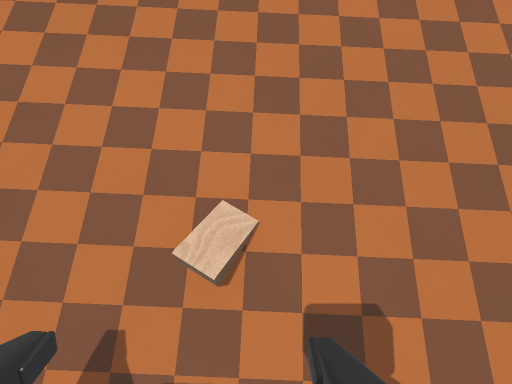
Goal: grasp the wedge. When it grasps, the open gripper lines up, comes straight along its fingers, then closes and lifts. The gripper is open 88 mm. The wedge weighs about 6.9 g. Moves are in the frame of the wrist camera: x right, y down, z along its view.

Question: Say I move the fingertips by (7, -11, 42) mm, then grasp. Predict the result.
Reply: It slips out as the fingers close.
